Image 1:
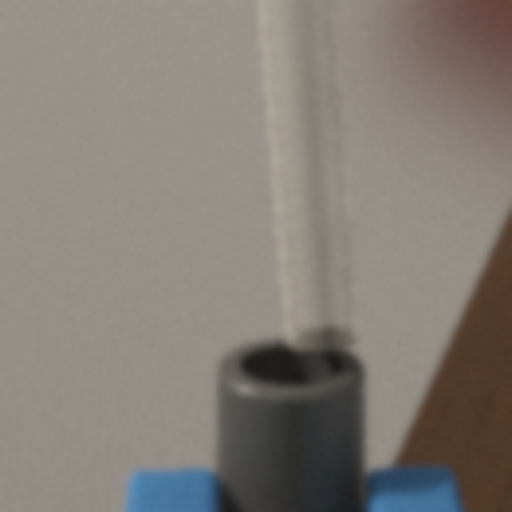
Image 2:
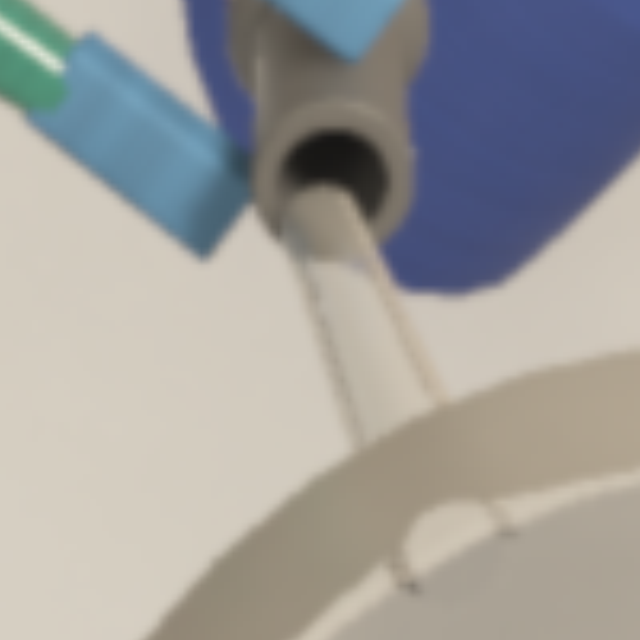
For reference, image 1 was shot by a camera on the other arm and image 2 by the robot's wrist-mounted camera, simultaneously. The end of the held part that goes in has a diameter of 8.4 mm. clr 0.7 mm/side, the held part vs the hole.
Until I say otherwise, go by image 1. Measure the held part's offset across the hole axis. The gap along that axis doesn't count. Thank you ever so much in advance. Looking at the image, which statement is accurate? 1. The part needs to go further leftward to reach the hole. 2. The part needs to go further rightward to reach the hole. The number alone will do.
1

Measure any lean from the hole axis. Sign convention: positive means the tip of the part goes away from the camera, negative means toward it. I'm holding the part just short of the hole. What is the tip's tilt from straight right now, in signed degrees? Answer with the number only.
-9

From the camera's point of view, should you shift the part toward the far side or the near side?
The near side

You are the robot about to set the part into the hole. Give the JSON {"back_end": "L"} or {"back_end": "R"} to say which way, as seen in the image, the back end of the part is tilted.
{"back_end": "L"}

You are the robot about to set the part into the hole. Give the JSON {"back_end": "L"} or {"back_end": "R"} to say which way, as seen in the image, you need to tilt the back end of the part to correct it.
{"back_end": "R"}
